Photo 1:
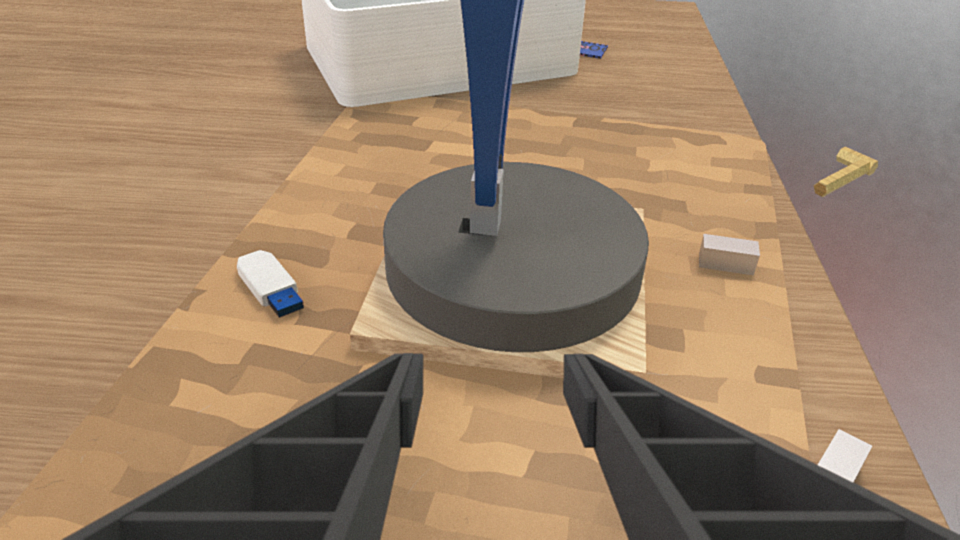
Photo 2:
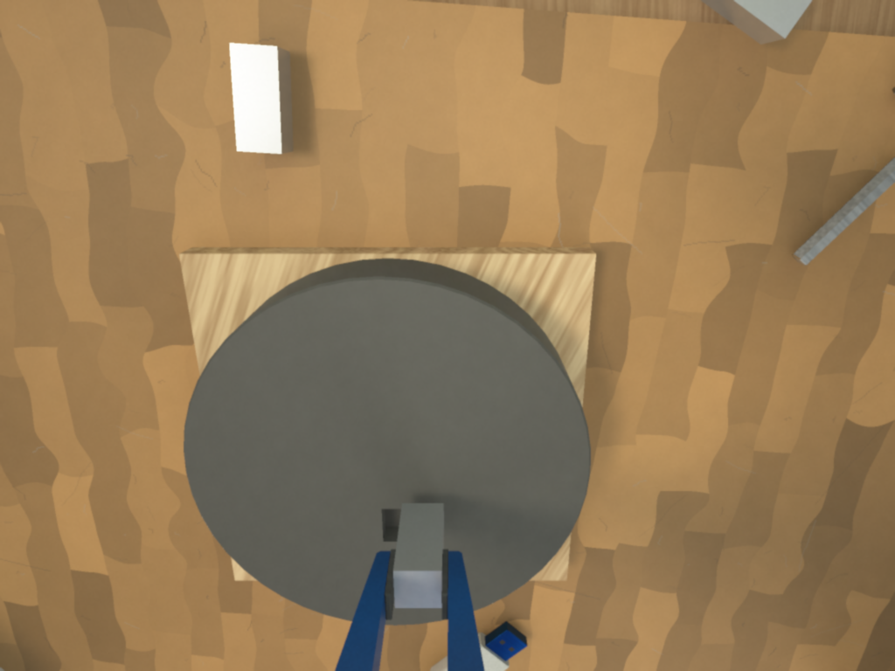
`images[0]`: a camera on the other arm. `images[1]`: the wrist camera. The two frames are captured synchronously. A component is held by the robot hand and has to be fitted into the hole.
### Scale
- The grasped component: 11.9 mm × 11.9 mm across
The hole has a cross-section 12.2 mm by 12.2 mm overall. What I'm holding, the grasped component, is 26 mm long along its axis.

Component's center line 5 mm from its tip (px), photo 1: (485, 217)
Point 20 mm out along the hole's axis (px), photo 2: (396, 575)
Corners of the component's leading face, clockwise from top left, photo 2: (402, 503), (443, 503), (443, 536), (403, 536)
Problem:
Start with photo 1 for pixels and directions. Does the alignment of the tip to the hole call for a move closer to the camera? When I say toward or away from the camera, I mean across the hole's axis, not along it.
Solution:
No
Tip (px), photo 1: (485, 226)
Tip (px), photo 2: (423, 520)
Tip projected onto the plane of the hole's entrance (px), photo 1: (485, 236)
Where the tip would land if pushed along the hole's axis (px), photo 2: (424, 508)
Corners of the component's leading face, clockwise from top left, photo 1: (474, 217), (500, 220), (497, 235), (469, 232)
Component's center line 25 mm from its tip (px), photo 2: (418, 586)
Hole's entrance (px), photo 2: (402, 525)
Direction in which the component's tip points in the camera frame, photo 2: [0.00, -0.35, 0.94]
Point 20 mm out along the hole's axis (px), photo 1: (474, 188)
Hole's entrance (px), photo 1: (473, 226)
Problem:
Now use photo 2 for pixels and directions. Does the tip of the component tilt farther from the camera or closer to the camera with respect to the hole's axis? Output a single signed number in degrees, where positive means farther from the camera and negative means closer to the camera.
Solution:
0
